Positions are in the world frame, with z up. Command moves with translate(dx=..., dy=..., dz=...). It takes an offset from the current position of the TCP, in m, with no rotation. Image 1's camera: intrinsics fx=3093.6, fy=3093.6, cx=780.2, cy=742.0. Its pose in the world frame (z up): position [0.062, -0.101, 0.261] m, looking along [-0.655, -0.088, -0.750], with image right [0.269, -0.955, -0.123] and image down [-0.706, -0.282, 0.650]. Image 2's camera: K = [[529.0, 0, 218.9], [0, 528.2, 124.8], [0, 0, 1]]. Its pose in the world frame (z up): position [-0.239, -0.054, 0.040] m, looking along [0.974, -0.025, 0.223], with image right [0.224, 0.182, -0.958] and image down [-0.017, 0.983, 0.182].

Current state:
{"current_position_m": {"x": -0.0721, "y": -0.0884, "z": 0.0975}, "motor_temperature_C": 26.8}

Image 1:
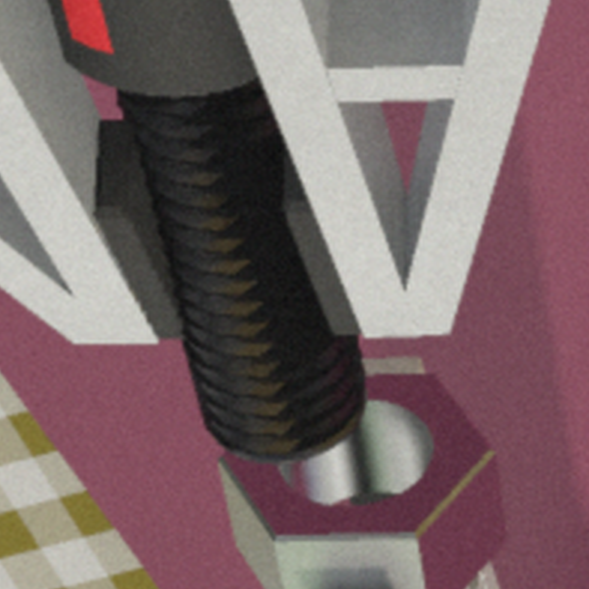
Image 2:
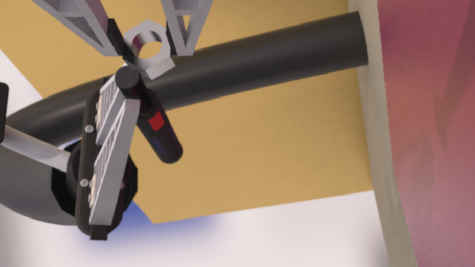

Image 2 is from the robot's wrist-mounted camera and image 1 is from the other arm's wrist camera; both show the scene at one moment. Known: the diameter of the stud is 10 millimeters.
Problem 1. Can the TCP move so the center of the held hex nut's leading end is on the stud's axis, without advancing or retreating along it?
translate(dx=-0.0024, dy=-0.0020, dz=0.0130)

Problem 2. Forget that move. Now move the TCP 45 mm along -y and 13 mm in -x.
translate(dx=-0.0130, dy=-0.0450, dz=0.0000)

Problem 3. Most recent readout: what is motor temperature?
26.8 C
